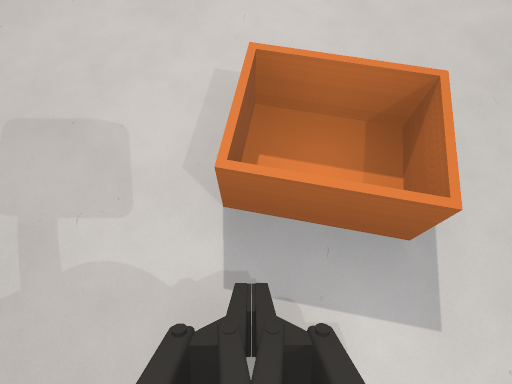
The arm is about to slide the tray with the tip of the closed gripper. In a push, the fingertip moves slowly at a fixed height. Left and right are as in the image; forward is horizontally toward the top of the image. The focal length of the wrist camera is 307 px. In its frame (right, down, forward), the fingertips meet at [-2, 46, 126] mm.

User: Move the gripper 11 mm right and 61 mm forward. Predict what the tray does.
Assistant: It slides, and turns clockwise by about 20° (seen from above).
